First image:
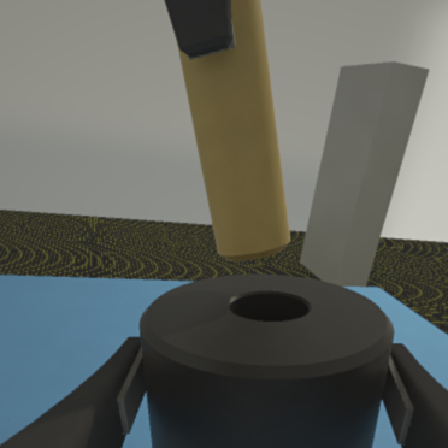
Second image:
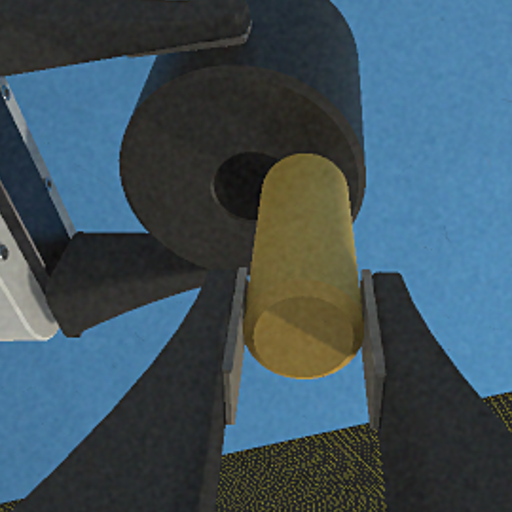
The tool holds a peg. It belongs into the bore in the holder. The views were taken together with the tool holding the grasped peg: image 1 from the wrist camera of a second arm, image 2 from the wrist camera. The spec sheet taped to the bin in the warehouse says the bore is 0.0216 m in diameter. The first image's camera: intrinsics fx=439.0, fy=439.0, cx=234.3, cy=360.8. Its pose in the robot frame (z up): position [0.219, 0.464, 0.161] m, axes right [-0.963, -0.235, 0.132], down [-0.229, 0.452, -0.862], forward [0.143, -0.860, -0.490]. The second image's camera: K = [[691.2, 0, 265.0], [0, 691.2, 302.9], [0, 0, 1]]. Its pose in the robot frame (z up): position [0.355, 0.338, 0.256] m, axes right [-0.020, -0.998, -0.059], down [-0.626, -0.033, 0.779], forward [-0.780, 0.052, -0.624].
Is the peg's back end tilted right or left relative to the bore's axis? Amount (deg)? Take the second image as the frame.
0°
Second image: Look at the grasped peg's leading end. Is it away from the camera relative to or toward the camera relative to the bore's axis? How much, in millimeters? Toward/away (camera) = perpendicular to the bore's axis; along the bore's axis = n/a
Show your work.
The second image: tip at (304, 191), bore at (253, 189)
The first image: tip at (254, 252), bore at (269, 305)
Let g be the gap along the axis, d the offset away from the second image's camera, and s the offset to the right in the second image
s ≈ 13.1 mm
In the second image it looks -1.3 mm out along the axis: 0.57 g + 0.82 d - 0.05 s = -1.3
In the first image it looks 14.8 mm out along the axis: 0.93 g - 0.08 d + 0.35 s = 14.8
Solving: g = 10.3 mm, d = -7.9 mm
=> toward, 7.9 mm
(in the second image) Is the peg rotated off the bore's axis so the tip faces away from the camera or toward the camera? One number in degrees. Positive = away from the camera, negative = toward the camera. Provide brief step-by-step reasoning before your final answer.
Tip at (304, 191)
50 mm back along its center line: (303, 300)
If it were straight, that would be at (297, 338)
The difference has a component of 35.8 px toward the camera
At about 3.7 px/mm, that's 35.8 / 3.7 = 9.7 mm
Its back end leans asin(9.7 / 50) = 11° that way, so its tip points away from the camera
=> 11
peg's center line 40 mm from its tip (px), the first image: (229, 95)
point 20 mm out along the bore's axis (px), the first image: (272, 229)
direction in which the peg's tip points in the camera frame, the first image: [0.18, 0.89, 0.41]
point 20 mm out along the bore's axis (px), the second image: (246, 236)
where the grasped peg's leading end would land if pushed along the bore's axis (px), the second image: (305, 168)
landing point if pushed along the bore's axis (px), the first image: (253, 286)
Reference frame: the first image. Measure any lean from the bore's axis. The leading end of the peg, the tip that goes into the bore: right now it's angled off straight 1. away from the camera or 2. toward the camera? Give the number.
2
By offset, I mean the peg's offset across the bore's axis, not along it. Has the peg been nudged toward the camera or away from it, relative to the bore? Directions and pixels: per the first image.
Away from it
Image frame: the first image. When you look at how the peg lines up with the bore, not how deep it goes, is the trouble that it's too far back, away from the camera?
Yes
